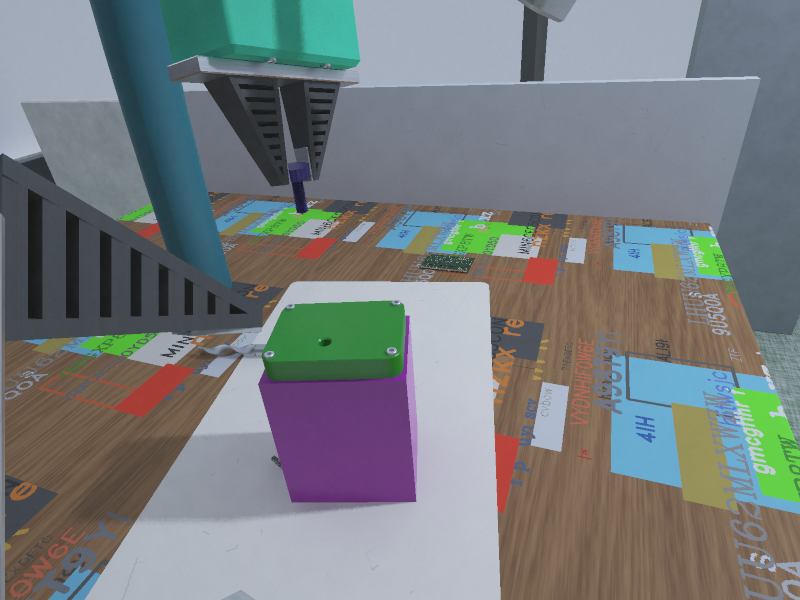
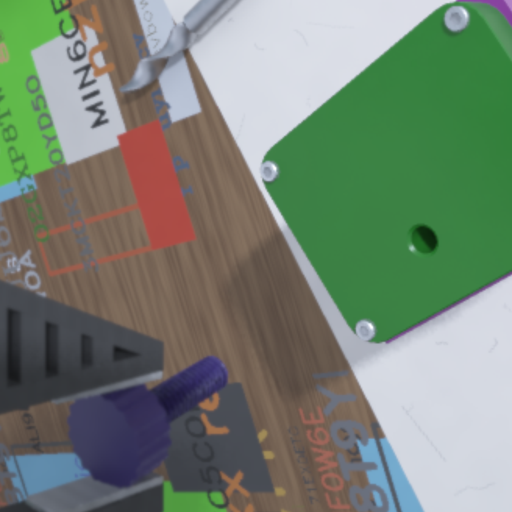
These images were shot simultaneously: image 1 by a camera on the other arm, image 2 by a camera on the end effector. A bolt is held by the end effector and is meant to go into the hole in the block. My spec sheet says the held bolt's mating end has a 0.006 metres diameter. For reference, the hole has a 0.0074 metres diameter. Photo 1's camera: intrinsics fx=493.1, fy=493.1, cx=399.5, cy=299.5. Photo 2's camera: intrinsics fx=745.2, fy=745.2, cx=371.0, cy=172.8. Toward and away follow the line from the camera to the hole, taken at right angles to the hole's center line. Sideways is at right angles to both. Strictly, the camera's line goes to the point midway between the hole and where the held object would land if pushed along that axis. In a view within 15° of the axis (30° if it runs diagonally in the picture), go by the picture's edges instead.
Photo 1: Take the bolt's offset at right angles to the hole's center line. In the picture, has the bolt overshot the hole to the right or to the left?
It has overshot to the right.
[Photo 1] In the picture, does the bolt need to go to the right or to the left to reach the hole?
It needs to go to the left.
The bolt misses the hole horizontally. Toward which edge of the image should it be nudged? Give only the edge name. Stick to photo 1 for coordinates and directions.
left
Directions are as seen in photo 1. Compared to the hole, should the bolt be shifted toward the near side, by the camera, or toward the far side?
Toward the far side, 1.0 mm.
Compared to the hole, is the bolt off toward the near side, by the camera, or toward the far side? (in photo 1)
Toward the near side, 1.0 mm.
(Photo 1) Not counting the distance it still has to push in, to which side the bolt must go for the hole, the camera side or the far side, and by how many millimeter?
To the far side, 1.0 mm.
